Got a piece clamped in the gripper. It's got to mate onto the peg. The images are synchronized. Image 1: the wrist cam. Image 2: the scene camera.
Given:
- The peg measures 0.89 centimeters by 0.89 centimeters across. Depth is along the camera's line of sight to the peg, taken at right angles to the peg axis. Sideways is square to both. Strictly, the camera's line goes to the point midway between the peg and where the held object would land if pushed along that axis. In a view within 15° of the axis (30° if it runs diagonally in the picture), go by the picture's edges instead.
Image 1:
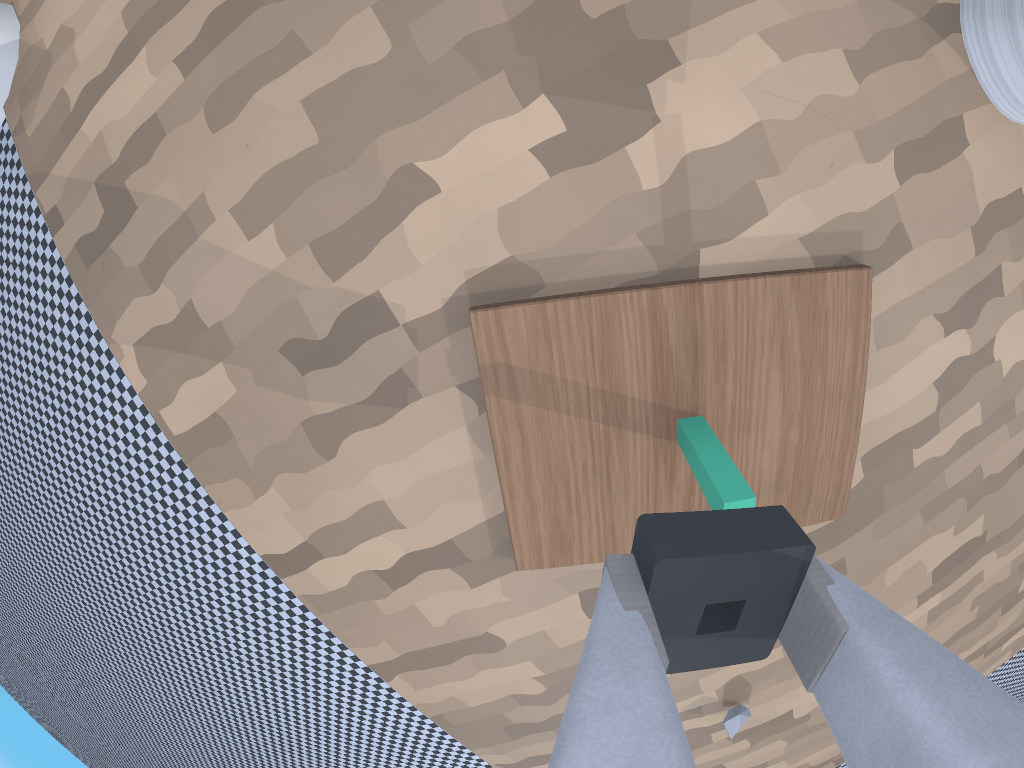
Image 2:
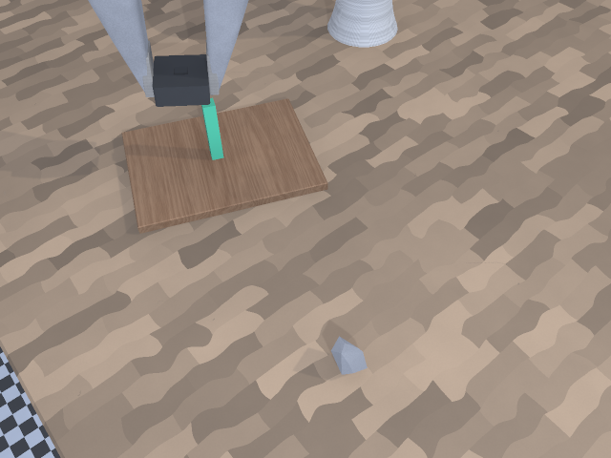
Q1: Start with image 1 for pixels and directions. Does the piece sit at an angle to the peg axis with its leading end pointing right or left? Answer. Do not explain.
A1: Left
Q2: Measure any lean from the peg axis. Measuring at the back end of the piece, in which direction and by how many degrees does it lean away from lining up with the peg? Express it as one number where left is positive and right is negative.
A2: -3°
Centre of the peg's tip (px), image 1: (739, 514)
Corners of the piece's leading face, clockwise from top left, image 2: (157, 75), (209, 73), (210, 105), (155, 107)
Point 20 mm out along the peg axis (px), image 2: (203, 79)
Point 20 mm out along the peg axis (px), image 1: (766, 564)
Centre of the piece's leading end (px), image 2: (183, 89)
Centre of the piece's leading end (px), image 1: (699, 572)
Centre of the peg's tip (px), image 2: (207, 102)
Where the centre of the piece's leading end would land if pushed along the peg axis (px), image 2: (187, 108)
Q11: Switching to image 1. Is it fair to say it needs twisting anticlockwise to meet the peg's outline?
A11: Yes
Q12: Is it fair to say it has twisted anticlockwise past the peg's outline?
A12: No
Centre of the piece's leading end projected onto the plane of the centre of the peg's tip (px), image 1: (683, 530)
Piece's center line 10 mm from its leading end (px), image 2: (181, 77)
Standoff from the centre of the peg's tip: 0.016 m
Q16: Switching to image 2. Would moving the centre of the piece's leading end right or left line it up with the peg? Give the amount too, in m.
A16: 0.015 m right
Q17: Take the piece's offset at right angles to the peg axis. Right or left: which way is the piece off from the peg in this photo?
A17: It's off to the left.
